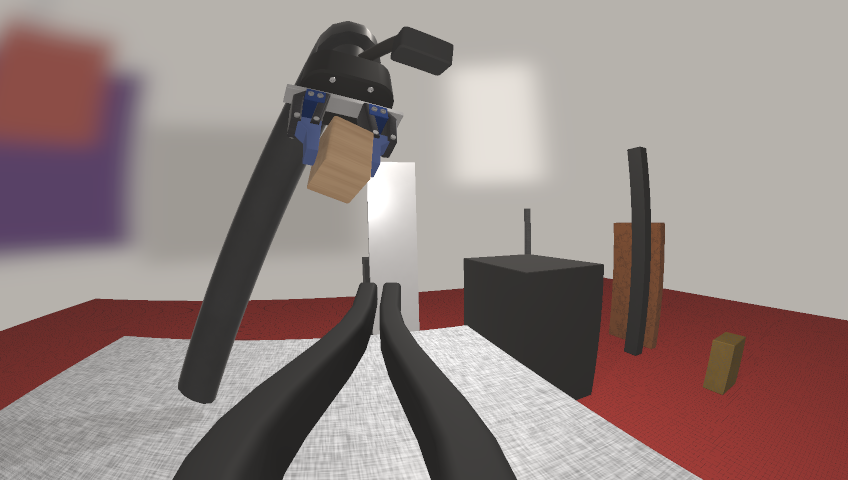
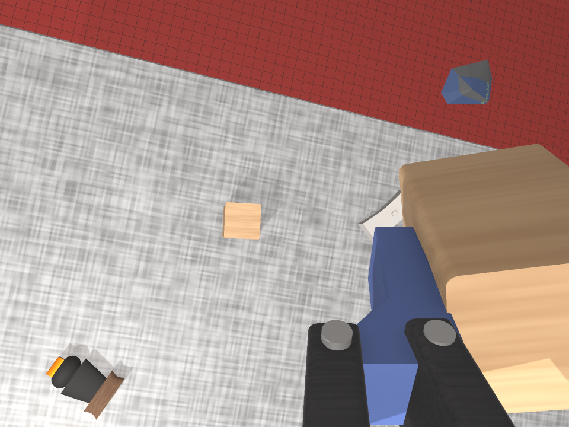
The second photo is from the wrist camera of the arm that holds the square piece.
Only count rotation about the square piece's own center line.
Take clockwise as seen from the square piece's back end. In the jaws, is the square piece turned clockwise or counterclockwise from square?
Counterclockwise
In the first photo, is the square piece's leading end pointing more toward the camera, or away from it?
Toward
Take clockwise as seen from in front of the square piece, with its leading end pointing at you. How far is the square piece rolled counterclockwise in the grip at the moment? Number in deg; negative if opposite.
-11.4
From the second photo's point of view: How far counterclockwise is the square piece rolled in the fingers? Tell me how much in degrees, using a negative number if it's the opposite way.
11.4
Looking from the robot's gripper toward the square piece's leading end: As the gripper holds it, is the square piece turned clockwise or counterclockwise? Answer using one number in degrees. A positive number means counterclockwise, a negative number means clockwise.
11.4
